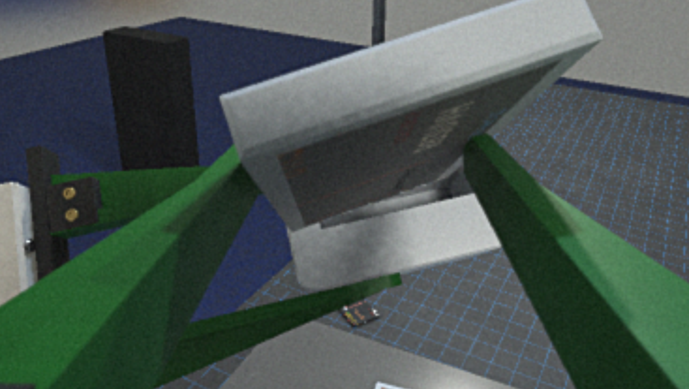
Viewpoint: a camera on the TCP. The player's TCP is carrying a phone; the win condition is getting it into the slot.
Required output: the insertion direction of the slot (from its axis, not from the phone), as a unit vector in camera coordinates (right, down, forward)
[0.01, 0.25, 0.97]
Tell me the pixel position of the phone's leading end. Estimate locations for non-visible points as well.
(365, 191)
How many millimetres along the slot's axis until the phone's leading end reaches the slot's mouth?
Hard to tell from nearly end-on: about 6 to 28 mm. A side view would help.
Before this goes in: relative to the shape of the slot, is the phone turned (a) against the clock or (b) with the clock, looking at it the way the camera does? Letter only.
a
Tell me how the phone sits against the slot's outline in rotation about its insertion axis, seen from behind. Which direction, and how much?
Counterclockwise, 7 degrees
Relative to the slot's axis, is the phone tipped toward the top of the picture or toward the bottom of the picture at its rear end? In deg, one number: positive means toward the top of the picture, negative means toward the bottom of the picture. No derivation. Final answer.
-1
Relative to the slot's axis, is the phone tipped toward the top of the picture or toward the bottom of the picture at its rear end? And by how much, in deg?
1° down
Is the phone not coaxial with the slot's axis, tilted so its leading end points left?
yes
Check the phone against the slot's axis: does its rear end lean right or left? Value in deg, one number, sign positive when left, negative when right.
-3
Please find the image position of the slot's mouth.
(395, 195)
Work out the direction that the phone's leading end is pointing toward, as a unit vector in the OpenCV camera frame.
[-0.05, 0.23, 0.97]
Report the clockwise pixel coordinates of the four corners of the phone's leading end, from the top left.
(287, 207), (434, 155), (442, 175), (294, 228)
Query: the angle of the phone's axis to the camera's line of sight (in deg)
9
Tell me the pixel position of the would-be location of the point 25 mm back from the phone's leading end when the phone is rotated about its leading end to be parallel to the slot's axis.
(366, 176)
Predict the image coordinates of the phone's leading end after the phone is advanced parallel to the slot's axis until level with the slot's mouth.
(365, 197)
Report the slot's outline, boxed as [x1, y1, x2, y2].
[314, 163, 476, 229]
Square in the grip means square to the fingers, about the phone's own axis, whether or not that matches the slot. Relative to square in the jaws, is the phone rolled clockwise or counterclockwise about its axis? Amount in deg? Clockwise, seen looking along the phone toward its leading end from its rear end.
21° counterclockwise
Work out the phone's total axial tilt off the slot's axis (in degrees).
3
